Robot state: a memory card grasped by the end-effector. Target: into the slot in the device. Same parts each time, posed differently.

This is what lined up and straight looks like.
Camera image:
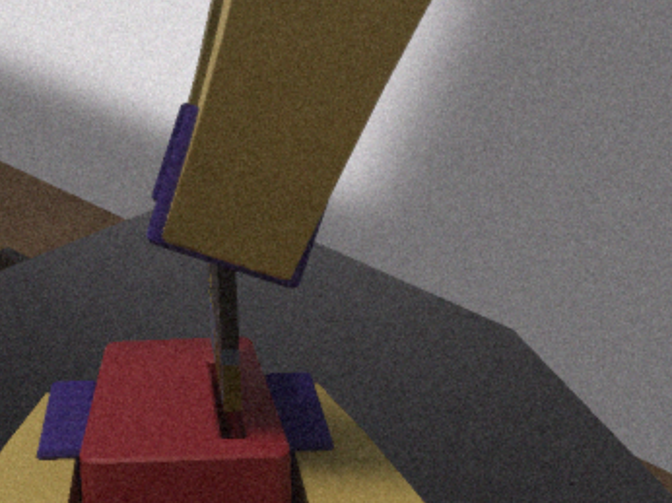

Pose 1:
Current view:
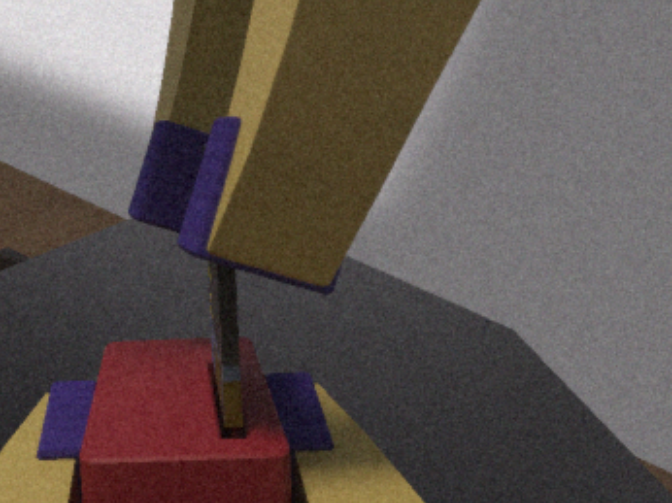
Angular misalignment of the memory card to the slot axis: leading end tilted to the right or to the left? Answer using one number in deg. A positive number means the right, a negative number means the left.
0
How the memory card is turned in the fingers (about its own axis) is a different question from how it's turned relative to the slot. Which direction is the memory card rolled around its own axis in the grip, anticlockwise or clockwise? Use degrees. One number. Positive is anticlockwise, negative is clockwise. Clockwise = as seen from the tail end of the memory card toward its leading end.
-13
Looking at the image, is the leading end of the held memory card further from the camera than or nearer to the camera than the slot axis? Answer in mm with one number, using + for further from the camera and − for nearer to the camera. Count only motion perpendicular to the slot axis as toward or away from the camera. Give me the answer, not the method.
0.0
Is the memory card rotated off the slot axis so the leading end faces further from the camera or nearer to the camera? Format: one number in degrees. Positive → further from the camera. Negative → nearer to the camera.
0
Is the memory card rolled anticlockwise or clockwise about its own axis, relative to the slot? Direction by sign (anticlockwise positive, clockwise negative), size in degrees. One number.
0
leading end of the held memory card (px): (225, 388)
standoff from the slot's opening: 0.8 mm

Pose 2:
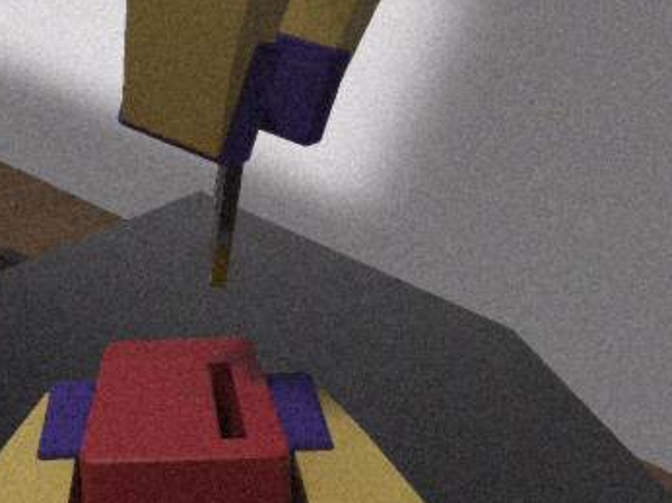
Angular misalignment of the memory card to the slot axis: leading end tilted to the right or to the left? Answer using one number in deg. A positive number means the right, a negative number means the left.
-11
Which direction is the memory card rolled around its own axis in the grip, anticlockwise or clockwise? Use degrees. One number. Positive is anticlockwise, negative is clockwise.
+27
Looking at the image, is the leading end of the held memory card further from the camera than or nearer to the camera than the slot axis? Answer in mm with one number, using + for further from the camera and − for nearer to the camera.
+10.7
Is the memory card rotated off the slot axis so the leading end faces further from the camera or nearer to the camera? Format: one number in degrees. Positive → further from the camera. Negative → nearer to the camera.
+1
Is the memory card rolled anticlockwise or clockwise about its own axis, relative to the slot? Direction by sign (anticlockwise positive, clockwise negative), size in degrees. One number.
-2
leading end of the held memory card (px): (215, 264)
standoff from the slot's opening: 15.1 mm

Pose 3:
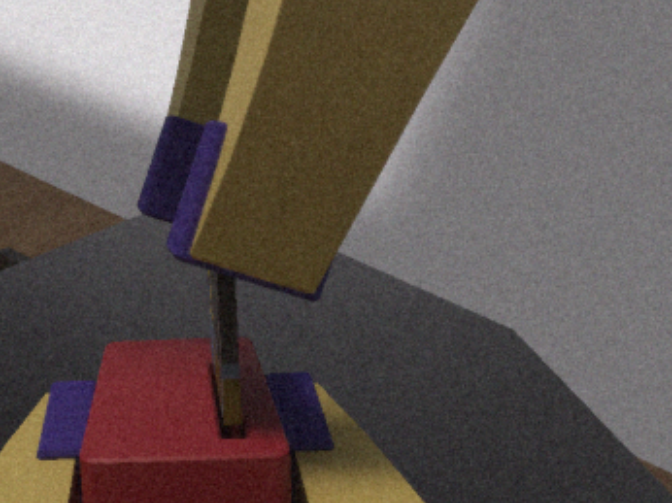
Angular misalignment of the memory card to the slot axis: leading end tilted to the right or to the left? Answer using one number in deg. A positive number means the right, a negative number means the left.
0
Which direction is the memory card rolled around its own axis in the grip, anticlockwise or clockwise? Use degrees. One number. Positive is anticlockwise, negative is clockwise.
-8
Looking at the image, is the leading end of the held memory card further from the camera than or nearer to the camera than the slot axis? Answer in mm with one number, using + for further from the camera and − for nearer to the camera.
+0.4
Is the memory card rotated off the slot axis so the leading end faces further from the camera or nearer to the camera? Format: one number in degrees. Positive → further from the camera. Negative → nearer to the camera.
0
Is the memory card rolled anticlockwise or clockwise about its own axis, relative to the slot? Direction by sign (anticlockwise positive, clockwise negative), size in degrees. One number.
0
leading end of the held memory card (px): (224, 385)
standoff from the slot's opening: 0.9 mm

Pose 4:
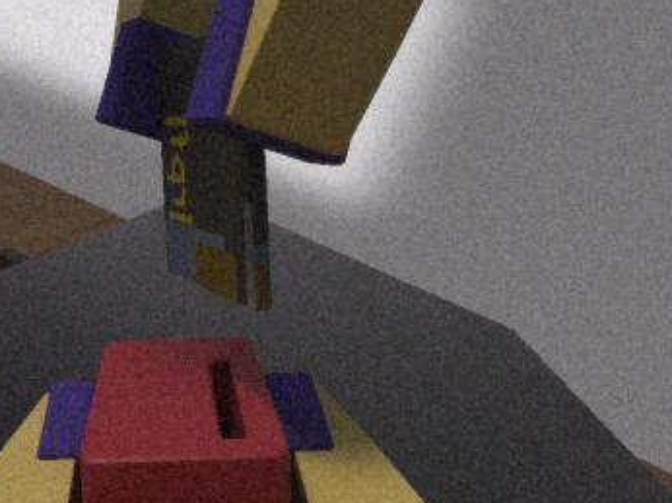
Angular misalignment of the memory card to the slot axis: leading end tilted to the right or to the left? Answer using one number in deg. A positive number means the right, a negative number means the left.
0
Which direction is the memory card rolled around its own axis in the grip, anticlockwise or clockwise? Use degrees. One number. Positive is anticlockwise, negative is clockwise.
+1
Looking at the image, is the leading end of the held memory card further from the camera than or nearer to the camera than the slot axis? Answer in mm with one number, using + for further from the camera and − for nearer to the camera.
-2.5
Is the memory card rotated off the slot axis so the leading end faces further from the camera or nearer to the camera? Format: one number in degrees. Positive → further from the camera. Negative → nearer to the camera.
-1
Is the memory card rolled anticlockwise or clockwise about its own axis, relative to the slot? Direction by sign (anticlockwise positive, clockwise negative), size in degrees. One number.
+24
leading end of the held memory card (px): (213, 288)
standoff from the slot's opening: 15.1 mm

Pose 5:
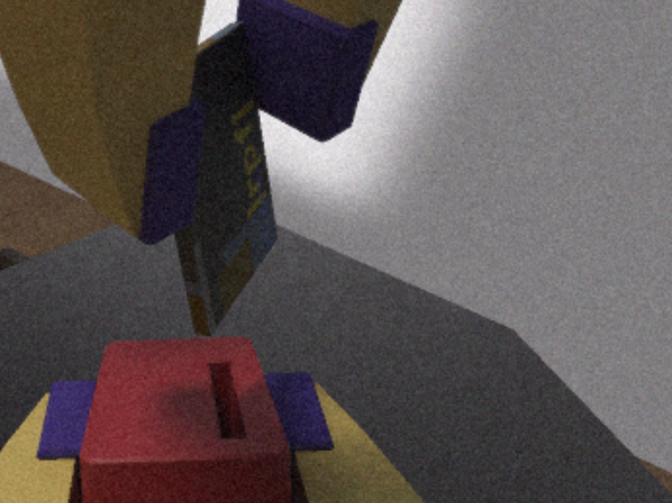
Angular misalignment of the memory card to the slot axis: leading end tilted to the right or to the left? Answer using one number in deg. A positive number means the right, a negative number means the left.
+7
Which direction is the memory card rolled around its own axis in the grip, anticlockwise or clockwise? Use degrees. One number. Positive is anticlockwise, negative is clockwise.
+20
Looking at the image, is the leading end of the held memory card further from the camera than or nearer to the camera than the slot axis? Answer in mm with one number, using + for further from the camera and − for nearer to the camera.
+0.4
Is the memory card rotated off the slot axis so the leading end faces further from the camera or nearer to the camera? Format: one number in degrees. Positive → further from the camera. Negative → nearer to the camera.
+16
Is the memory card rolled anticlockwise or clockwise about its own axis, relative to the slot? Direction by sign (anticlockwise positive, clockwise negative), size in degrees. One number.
-29
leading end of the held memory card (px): (240, 283)
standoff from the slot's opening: 14.9 mm

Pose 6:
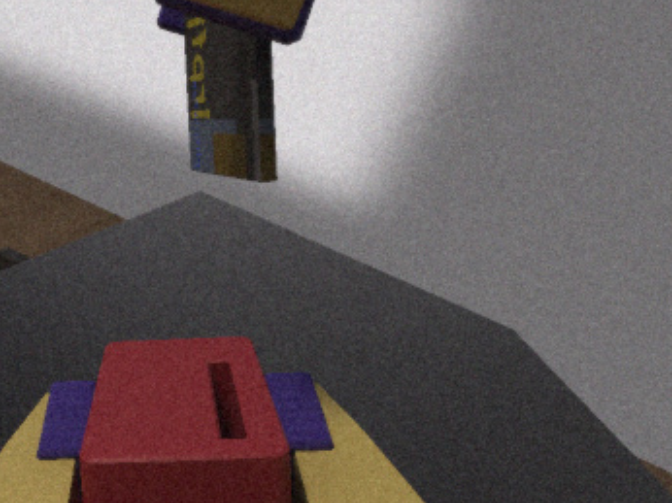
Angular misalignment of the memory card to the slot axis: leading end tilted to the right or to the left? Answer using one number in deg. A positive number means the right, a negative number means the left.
0
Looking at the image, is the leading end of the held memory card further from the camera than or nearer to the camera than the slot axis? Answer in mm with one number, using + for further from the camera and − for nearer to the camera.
+4.0
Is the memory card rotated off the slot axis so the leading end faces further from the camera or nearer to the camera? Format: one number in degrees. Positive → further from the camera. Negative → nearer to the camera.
-1
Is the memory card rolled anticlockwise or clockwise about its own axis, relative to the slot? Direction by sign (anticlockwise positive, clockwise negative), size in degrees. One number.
+18
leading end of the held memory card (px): (229, 175)
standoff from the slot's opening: 28.9 mm

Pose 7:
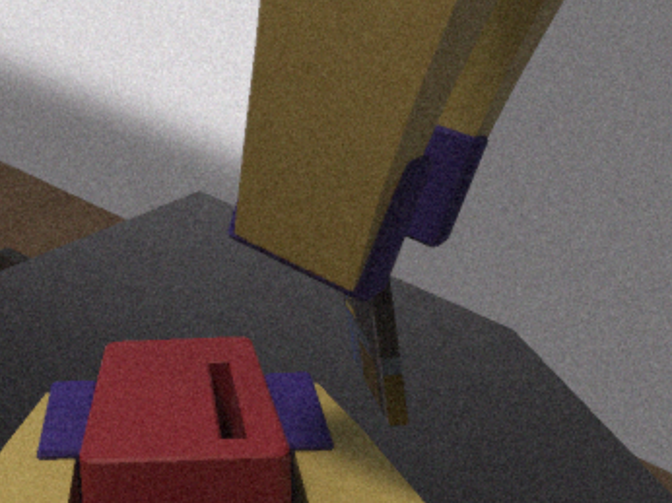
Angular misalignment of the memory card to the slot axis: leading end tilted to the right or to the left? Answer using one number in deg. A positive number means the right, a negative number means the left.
+6
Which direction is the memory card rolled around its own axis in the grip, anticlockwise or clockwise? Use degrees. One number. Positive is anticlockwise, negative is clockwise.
+29
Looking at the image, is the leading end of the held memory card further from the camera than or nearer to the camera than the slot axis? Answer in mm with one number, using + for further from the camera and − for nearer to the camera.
-1.6
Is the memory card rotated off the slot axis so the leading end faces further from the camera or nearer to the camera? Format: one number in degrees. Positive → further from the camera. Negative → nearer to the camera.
-2
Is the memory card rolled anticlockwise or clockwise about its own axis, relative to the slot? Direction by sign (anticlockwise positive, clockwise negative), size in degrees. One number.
-4
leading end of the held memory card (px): (376, 386)
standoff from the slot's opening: 2.2 mm
